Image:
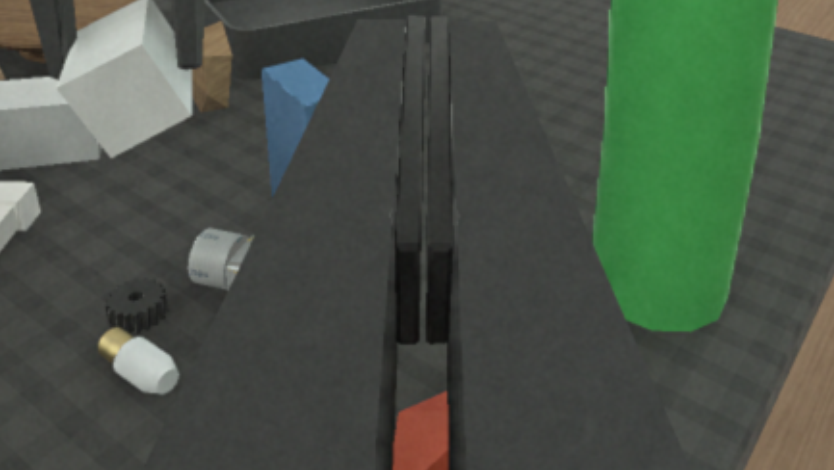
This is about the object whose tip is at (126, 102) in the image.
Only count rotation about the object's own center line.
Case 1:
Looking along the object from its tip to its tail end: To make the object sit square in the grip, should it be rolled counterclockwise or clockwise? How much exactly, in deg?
clockwise, 22°
